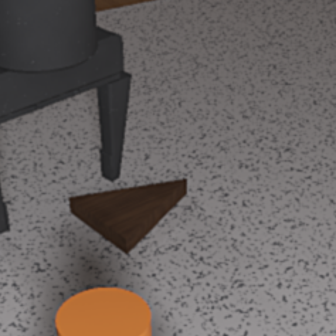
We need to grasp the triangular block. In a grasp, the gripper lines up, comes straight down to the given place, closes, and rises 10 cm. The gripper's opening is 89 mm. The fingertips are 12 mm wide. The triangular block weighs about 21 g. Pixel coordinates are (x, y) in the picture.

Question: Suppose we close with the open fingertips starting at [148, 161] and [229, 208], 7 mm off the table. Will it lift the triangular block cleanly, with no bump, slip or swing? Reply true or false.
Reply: true
